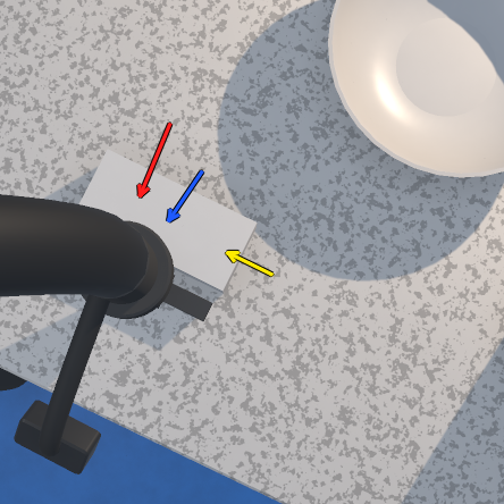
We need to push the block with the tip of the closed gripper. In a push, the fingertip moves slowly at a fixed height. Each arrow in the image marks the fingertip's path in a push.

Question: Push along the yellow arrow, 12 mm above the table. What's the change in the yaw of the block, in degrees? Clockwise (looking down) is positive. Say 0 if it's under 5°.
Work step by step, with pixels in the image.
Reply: The push goes from (271, 274) to (227, 252).
In the image, it goes mostly left.
The center of mass is at (166, 222).
The push's line passes through the center of mass.
Pushing left, through the center of mass, slides it with almost no turn.
Answer: 0
